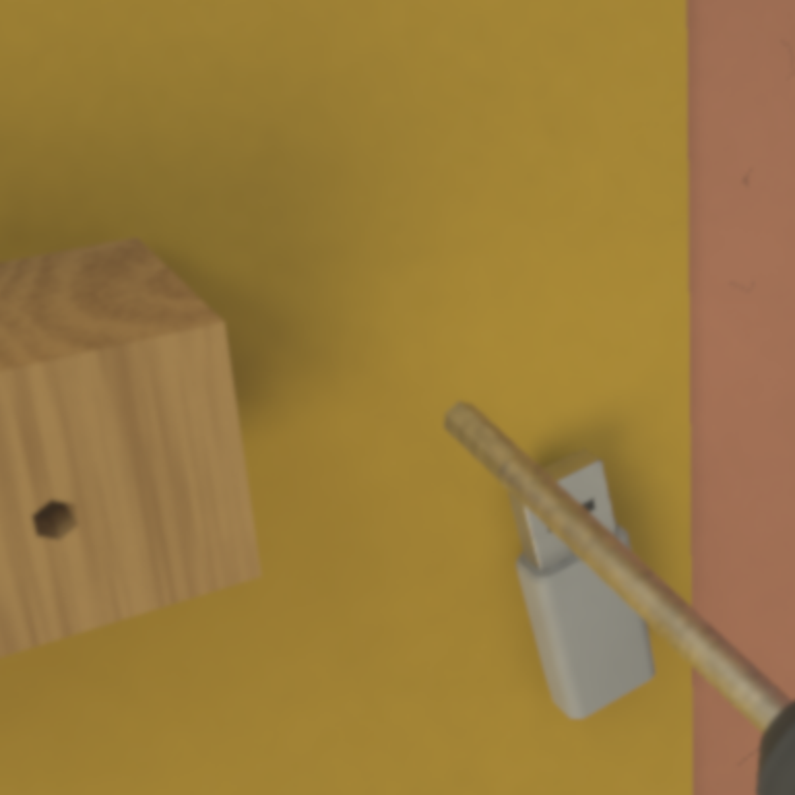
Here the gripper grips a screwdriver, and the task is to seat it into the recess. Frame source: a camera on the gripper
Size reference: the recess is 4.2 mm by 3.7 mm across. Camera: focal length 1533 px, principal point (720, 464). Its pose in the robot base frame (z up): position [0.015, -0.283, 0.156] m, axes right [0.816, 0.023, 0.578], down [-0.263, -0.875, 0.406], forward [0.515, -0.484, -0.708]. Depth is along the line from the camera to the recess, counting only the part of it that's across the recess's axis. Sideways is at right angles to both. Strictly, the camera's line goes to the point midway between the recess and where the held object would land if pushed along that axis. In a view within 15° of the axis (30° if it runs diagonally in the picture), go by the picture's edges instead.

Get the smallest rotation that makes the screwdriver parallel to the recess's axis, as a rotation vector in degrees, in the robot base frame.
[-12, -7, 0]
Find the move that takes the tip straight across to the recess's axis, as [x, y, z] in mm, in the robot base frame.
[-38.5, -1.2, 0.0]
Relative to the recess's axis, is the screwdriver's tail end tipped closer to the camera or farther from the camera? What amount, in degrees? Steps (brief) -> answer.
If it were straight, the screwdriver would be seen about 36° from end-on
It's seen about 50° from end-on
Its tail end leans 50 - 36 = 14° farther from the camera, so its tip points closer to the camera
Final answer: Farther, 14°
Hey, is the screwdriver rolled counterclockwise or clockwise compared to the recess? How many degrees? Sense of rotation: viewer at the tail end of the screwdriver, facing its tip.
0°
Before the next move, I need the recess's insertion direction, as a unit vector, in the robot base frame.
[0.00, 0.00, -1.00]
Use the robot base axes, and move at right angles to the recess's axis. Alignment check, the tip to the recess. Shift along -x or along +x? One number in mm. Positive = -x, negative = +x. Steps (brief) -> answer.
Move right ≈ -34.2 mm, along [0.87, 0.49, 0.00]
Move farther from the camera ≈ -17.7 mm, along [0.49, -0.87, 0.00]
x: -34.2 × 0.87 + -17.7 × 0.49 = -38.4 mm
Final answer: 38.4
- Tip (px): (456, 414)
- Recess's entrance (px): (55, 520)
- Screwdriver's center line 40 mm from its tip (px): (713, 656)
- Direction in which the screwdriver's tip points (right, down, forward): [-0.65, -0.55, 0.53]
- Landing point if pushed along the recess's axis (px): (444, 403)
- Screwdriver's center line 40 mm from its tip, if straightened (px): (678, 600)
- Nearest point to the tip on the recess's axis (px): (64, 534)
